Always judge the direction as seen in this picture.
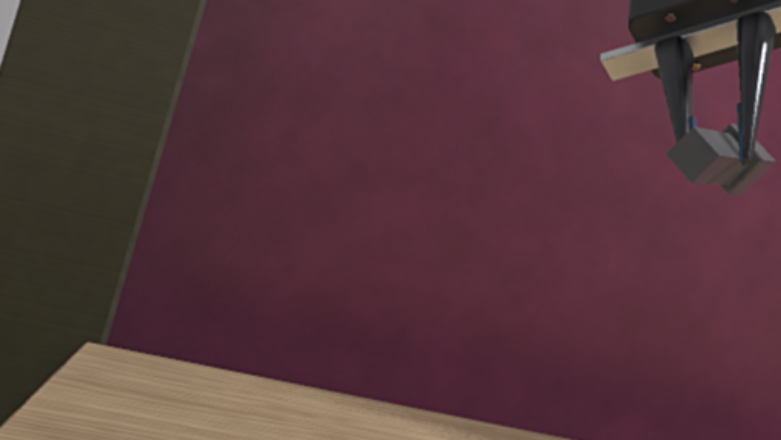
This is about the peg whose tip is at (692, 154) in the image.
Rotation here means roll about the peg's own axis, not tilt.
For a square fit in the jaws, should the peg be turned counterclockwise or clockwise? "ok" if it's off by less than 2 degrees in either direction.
Clockwise
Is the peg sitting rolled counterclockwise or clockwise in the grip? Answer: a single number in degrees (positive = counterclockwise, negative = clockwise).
29
